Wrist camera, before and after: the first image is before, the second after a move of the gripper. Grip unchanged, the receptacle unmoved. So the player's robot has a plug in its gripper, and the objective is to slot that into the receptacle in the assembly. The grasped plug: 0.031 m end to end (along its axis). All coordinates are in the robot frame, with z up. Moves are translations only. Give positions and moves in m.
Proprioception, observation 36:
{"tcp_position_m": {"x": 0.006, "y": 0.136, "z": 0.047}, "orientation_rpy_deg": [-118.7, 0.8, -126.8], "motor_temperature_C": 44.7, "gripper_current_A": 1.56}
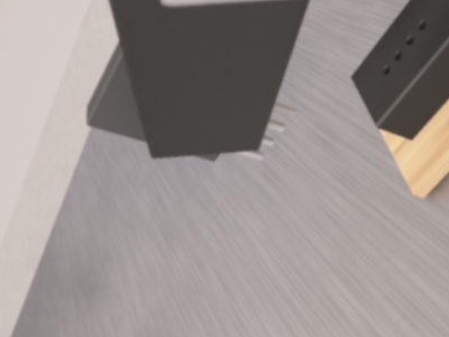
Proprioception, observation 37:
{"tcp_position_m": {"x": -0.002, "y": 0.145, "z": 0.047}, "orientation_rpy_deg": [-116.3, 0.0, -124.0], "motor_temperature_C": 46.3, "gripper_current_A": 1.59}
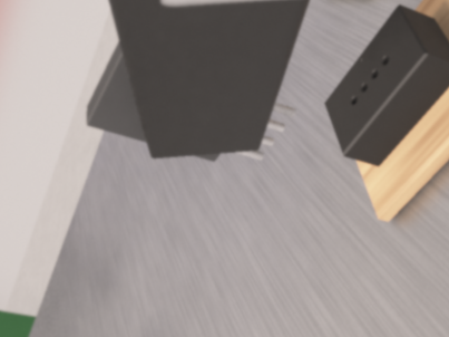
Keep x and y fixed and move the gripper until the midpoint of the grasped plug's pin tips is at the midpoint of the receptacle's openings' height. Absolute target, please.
{"x": -0.002, "y": 0.145, "z": 0.025}

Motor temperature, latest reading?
46.3 C
